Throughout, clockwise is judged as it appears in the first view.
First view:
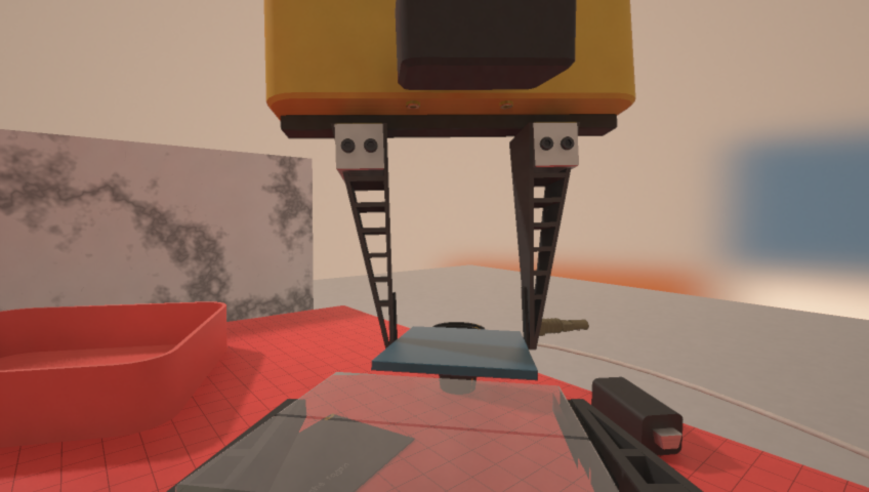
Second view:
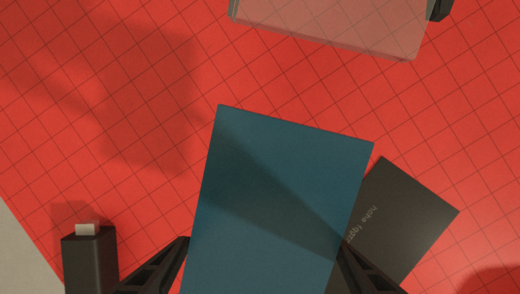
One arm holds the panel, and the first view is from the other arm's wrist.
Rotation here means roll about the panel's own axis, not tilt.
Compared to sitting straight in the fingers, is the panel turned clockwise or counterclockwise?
clockwise
